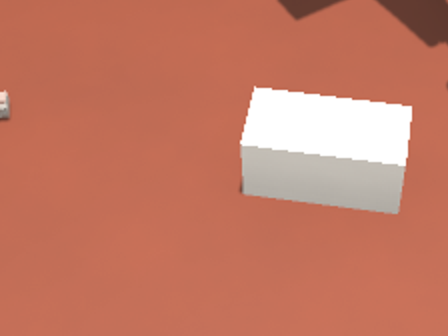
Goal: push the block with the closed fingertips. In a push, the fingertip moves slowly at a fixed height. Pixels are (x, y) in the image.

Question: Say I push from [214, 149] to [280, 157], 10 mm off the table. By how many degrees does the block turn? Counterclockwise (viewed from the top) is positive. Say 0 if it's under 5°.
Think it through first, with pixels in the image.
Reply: In the image, it goes mostly right.
The center of mass is at [326, 151]. Projected to the push's height, it's at [326, 163].
The push's line passes through the center of mass.
Pushing right, through the center of mass, slides it with almost no turn.
Answer: 0
